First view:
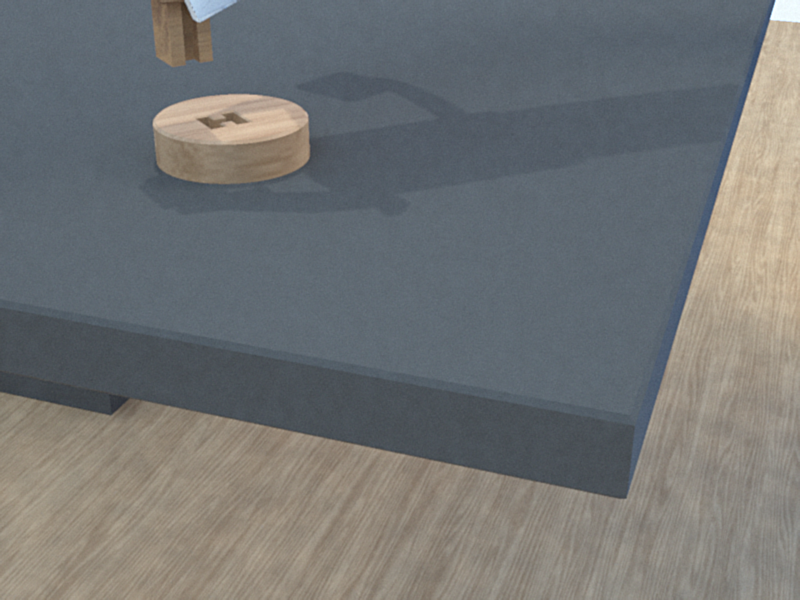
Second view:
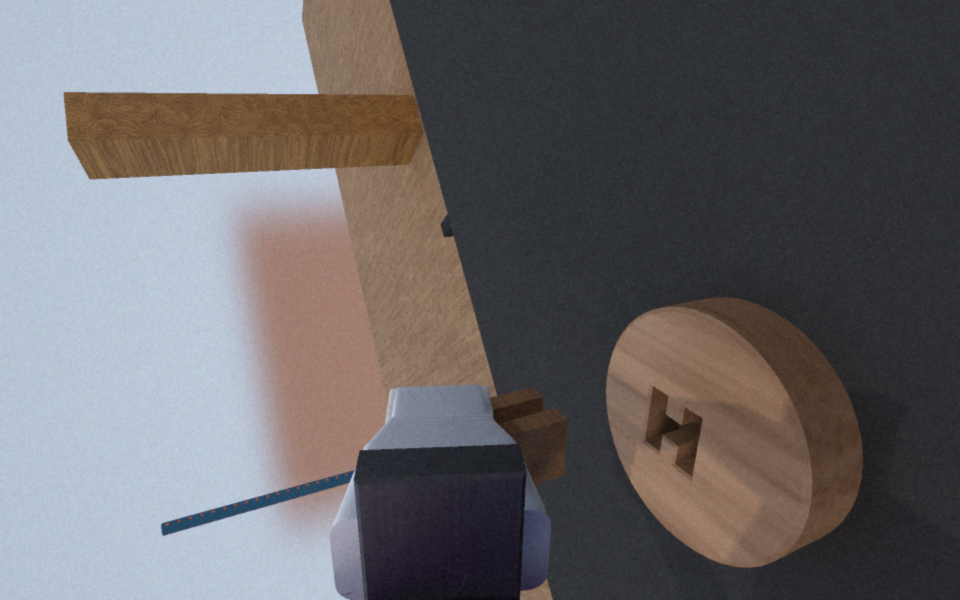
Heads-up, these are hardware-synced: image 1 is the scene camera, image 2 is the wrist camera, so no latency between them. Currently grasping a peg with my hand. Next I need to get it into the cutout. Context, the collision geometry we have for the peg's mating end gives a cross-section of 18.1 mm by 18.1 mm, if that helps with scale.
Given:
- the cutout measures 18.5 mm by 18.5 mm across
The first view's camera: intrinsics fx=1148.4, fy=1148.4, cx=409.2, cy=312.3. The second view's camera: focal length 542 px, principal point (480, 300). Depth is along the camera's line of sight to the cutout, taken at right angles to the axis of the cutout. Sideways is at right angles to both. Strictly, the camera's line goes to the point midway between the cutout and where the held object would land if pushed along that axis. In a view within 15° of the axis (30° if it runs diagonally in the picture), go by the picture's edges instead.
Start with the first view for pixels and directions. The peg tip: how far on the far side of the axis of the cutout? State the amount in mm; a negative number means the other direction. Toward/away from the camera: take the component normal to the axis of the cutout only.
-7.1
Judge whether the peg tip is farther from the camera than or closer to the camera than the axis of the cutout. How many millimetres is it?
7.1 mm closer
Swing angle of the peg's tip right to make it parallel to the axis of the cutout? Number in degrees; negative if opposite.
0
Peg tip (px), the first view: (184, 58)
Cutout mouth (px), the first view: (222, 119)
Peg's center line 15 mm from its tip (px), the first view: (181, 23)
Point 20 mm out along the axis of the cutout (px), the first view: (219, 75)
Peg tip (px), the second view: (547, 429)
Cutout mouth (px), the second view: (669, 430)
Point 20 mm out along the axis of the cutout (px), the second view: (612, 449)
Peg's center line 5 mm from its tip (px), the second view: (532, 434)
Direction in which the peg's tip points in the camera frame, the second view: [0.90, -0.16, 0.40]
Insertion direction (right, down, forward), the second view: [0.90, -0.15, 0.41]
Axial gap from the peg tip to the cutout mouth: 29.9 mm
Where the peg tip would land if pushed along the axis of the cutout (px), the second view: (631, 405)
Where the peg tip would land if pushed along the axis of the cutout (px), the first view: (190, 126)
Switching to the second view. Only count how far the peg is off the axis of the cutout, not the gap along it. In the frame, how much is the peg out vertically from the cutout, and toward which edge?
9.8 mm, toward the top edge
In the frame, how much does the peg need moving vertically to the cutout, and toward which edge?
9.8 mm, toward the bottom edge
